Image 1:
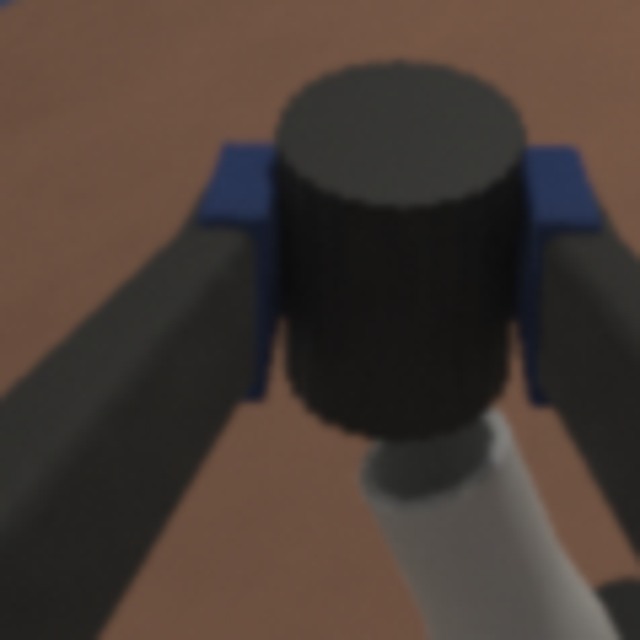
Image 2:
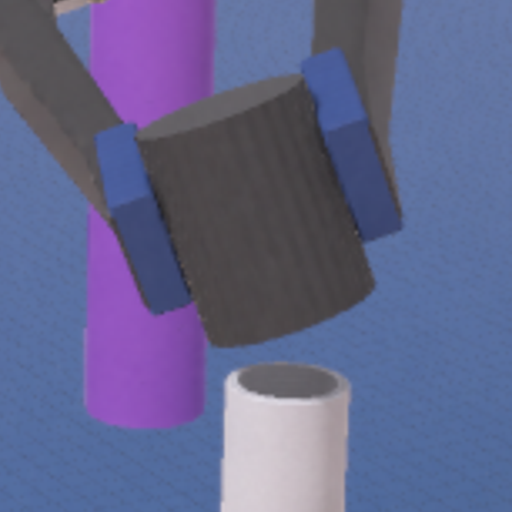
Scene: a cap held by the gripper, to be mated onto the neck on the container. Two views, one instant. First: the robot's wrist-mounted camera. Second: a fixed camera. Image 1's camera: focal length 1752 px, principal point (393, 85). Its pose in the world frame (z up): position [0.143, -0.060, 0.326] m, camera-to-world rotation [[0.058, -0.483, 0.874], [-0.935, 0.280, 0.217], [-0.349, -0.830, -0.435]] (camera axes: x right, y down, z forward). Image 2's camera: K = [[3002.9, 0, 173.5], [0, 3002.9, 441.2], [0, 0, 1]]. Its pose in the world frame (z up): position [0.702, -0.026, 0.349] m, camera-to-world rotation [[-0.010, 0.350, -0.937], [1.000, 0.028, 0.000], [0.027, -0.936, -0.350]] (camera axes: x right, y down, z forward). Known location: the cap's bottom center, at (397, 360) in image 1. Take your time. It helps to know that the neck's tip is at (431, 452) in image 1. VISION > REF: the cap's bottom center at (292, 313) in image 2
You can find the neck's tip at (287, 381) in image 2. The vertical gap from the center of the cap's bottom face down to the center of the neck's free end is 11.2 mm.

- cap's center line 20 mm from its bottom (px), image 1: (399, 217)
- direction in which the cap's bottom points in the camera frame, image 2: [0.34, 0.91, 0.24]
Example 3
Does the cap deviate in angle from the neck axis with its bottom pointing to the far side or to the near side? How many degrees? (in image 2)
near side, 4.6 deg
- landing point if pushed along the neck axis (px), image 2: (289, 387)
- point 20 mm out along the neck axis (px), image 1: (368, 313)
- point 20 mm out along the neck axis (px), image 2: (293, 248)
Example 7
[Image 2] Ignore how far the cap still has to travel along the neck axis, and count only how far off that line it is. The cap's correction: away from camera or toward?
Away from the camera.
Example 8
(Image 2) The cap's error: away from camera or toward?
Toward the camera.
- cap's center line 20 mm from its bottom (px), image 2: (245, 182)
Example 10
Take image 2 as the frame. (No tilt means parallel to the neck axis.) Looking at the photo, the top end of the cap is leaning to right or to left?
left
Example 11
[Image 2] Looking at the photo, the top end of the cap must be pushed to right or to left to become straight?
right
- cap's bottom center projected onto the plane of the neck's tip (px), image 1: (431, 436)
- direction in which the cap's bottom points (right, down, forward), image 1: [-0.01, 0.83, 0.56]
